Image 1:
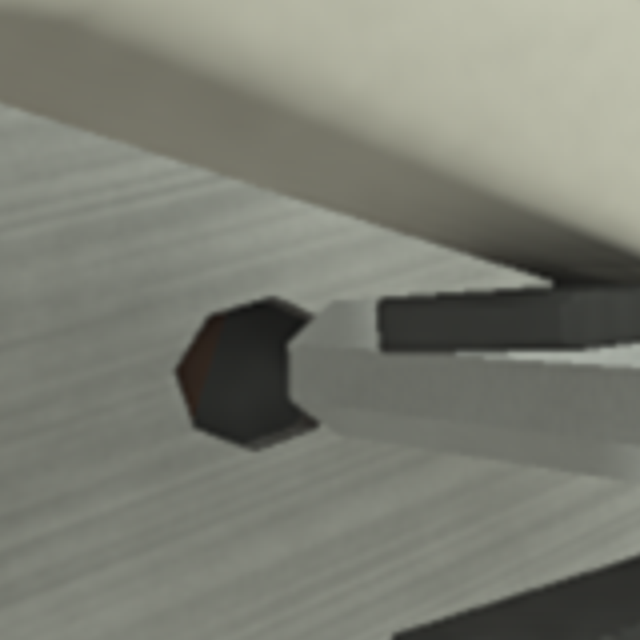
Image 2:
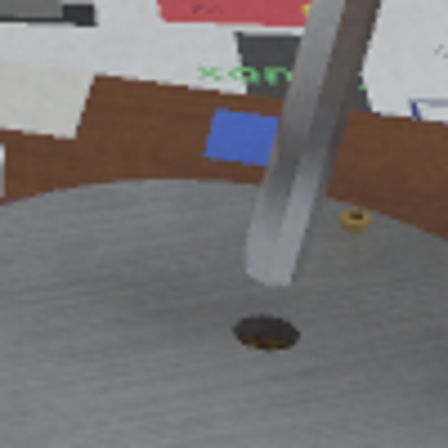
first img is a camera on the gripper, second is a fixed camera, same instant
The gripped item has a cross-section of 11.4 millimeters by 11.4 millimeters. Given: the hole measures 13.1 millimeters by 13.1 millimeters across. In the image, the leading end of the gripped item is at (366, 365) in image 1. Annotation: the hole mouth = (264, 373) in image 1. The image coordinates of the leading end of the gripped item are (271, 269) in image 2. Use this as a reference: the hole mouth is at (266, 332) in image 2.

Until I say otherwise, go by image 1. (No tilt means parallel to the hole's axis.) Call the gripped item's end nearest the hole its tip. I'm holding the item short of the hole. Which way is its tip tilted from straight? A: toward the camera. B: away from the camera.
B
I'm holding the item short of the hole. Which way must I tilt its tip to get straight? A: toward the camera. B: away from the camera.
A
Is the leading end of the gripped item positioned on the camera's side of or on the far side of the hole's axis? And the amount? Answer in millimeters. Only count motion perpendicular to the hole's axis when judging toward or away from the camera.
far side, 1.1 mm
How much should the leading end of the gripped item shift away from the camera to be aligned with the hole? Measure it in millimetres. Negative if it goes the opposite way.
-1.1
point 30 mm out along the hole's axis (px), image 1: (445, 391)
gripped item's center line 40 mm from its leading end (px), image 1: (598, 385)
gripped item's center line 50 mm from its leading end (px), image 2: (339, 27)
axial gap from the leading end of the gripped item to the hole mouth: 15.0 mm
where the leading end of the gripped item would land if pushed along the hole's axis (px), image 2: (260, 336)
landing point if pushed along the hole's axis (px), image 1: (281, 358)
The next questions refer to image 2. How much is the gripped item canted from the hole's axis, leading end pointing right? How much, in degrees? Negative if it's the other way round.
-6
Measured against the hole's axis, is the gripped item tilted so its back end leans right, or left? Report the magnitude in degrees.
right, 6°
